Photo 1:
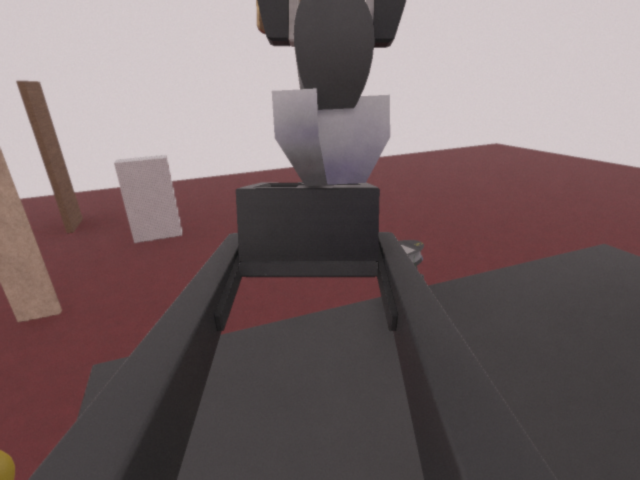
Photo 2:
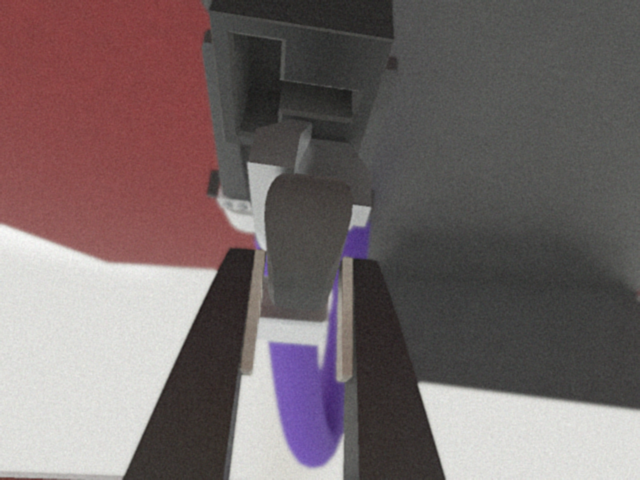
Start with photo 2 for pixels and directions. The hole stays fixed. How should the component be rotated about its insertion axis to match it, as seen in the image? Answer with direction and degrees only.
clockwise 2.4 degrees
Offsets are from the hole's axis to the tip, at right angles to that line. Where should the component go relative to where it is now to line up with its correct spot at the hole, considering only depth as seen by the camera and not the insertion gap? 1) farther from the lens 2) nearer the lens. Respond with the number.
2
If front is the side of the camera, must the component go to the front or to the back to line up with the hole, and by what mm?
To the front, 15.2 mm.
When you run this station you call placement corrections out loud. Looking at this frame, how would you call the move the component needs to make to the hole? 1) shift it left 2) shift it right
1
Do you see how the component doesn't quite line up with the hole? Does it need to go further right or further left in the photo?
It needs to go further left.
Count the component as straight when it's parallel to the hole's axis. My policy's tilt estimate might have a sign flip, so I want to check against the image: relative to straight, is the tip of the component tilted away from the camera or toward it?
The tip is tilted away from the camera.
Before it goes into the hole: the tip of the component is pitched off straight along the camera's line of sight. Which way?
Away from the lens
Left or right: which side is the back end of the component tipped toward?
Left
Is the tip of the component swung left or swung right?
It's swung right.
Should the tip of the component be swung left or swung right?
It should be swung left.
